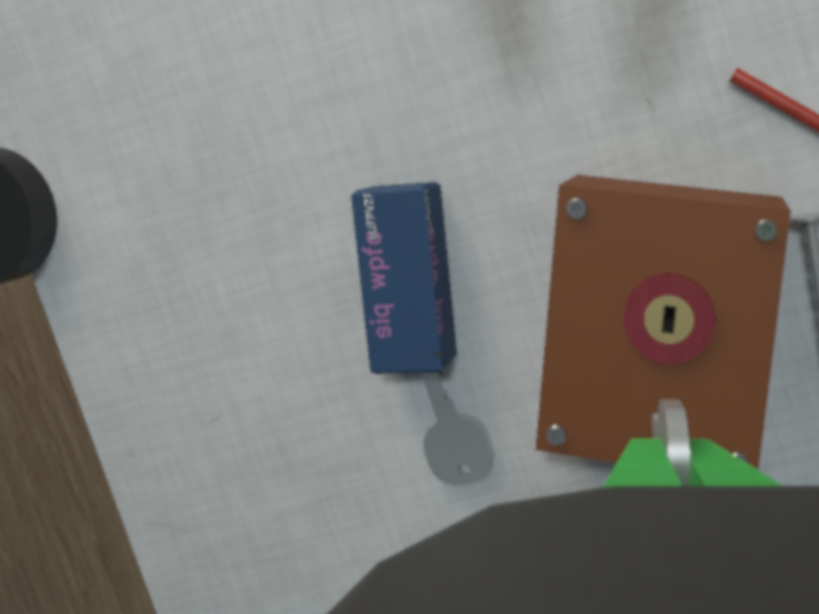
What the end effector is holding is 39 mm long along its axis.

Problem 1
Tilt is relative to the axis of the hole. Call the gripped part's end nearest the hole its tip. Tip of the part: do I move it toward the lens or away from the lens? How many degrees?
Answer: Toward the lens, 8°

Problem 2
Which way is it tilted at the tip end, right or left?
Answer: left

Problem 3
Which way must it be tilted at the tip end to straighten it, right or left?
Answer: right

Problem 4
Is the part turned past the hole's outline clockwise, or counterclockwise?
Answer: counterclockwise

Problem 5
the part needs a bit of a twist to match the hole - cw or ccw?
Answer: cw

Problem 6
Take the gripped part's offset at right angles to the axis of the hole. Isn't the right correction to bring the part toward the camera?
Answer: Yes

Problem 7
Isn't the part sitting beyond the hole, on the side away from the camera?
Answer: Yes
